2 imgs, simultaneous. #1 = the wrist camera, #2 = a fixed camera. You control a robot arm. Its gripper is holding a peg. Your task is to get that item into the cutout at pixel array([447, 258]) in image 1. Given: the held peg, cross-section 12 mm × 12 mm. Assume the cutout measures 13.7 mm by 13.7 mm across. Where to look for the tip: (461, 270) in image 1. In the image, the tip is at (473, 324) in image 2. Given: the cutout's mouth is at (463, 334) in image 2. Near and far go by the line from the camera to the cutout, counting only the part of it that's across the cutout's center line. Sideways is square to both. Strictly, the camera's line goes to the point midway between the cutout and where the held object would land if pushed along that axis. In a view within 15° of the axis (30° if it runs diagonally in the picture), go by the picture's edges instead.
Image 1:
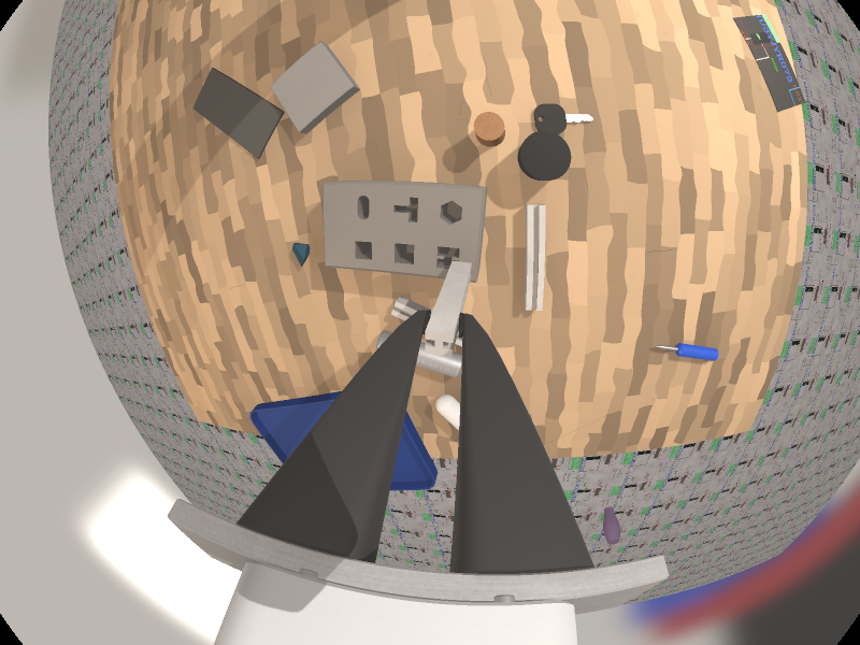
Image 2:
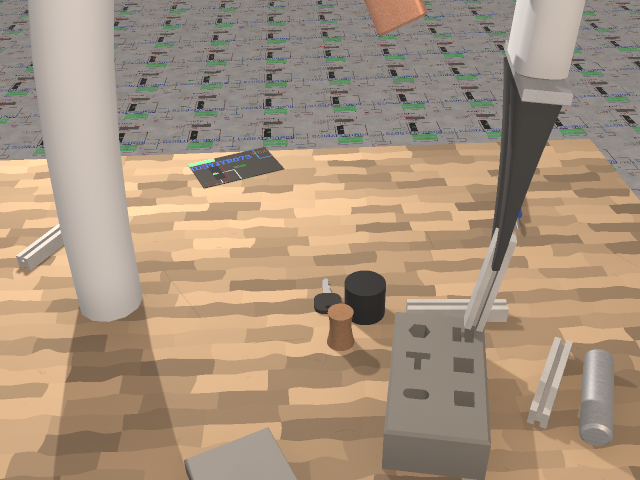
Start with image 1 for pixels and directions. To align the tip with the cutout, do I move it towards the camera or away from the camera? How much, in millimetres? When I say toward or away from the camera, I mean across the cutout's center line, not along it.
Towards, 2.5 mm
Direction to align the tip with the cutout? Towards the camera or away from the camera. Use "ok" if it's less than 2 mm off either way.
Towards
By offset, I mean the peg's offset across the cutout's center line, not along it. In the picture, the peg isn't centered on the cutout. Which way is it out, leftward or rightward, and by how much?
Rightward, 10.9 mm
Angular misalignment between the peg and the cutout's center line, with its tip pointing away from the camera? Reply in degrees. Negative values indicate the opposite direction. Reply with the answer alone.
-9
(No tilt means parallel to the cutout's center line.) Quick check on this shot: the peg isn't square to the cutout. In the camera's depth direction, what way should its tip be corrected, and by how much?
Away from the camera, 9°
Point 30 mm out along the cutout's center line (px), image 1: (439, 271)
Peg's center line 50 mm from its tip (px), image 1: (448, 314)
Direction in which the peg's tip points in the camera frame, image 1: [0.21, -0.56, 0.80]
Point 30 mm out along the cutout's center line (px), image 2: (467, 299)
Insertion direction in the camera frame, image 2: [0.02, 0.82, 0.58]
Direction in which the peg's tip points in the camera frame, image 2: [-0.14, 0.79, 0.59]
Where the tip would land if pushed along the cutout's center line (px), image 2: (472, 326)
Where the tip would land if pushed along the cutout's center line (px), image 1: (461, 269)
